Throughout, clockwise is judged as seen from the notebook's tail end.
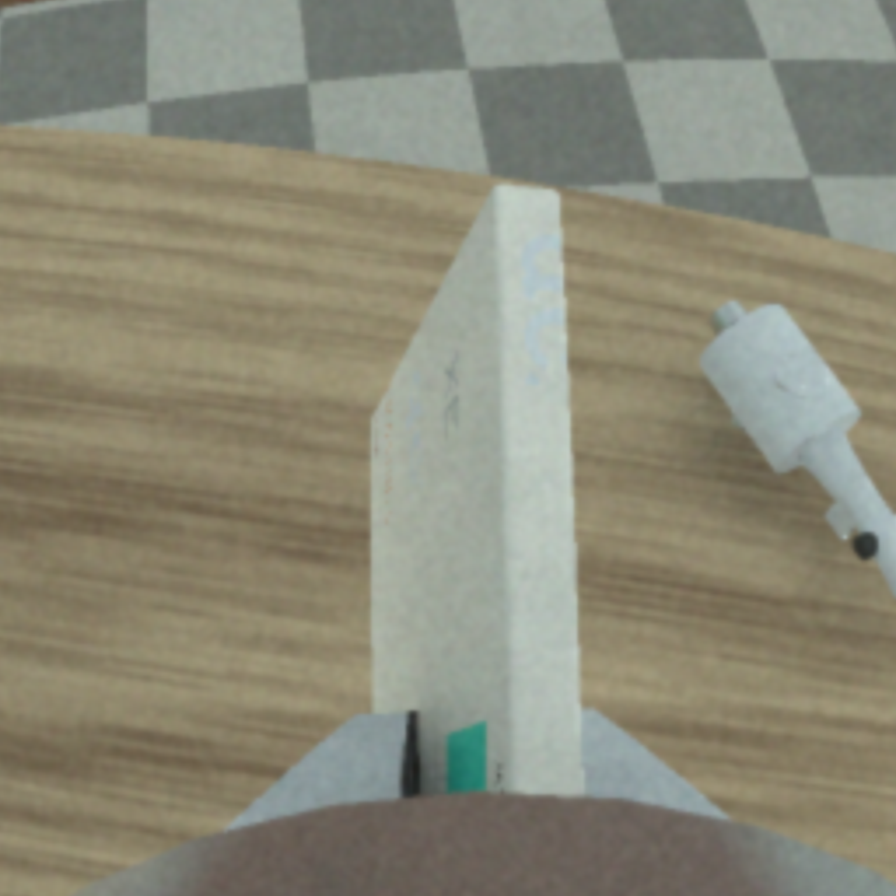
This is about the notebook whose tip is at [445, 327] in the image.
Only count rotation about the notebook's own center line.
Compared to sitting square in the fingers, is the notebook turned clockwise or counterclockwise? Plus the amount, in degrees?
14 deg clockwise
